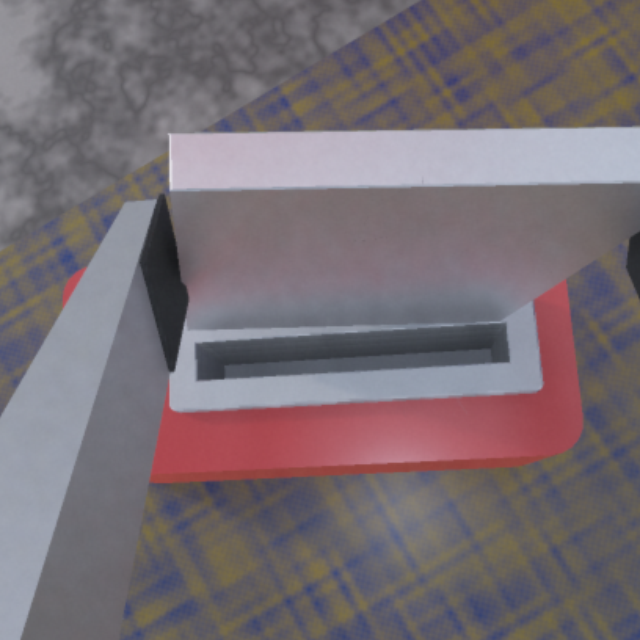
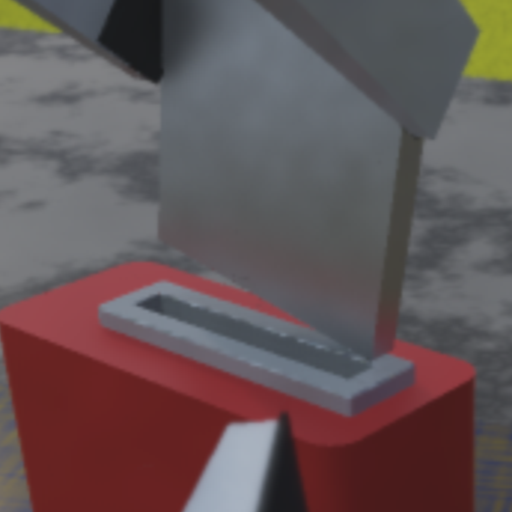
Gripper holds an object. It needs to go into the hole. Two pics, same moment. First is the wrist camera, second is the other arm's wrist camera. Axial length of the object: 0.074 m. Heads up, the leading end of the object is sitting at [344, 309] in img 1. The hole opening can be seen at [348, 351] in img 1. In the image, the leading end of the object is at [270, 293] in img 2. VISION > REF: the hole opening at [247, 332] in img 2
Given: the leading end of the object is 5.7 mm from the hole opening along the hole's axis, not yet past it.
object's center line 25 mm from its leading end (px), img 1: [367, 275]
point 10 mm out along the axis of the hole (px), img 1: [345, 342]
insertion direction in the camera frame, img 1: [0.14, 0.23, 0.96]
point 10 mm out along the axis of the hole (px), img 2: [243, 281]
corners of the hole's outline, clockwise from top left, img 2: [133, 303], [160, 293], [375, 364], [347, 378]
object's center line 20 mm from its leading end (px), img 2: [278, 194]
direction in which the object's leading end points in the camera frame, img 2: [-0.12, 0.76, 0.63]
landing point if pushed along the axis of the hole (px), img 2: [272, 321]
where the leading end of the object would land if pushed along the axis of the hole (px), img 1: [346, 315]
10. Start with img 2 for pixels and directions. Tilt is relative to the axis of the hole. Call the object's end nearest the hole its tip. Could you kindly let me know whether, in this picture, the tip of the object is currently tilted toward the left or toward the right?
The tip is tilted toward the left.
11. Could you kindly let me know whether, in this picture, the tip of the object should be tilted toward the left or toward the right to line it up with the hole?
The tip should be tilted toward the right.
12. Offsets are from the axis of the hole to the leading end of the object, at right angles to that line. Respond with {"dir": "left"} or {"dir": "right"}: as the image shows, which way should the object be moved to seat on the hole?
{"dir": "left"}
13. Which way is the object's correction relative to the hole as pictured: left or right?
Left
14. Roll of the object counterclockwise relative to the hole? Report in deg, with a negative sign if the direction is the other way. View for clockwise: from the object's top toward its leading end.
0
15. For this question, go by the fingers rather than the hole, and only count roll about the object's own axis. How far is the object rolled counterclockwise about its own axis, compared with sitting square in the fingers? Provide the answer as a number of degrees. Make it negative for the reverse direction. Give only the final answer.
0
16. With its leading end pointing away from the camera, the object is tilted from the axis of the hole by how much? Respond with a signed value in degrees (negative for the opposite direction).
+9
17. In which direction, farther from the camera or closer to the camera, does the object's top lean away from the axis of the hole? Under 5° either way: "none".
closer
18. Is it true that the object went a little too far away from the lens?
Yes
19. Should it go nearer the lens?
Yes
